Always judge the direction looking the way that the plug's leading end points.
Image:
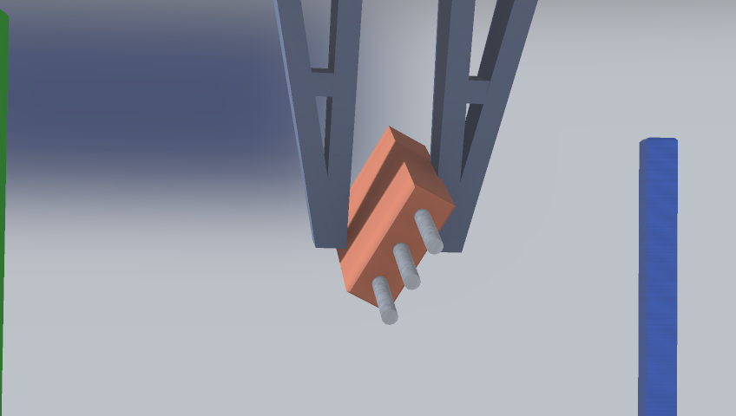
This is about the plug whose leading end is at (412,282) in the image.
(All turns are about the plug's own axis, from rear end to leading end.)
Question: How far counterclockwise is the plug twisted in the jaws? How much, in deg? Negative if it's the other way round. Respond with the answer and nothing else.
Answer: 26.6
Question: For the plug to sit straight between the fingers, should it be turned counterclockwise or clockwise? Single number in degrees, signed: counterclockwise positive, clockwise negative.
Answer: -26.6
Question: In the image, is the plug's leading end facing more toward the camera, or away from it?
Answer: Toward
